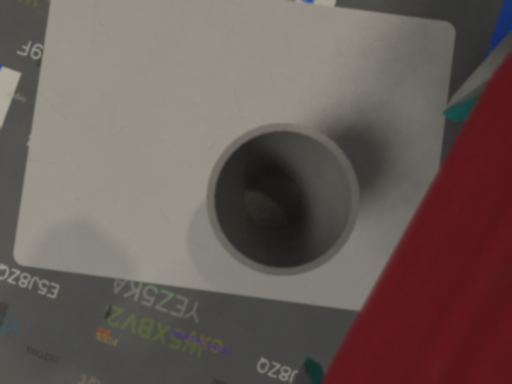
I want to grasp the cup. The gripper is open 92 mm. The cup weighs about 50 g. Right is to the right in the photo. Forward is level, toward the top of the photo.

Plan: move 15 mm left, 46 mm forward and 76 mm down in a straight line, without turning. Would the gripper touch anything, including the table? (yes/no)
yes
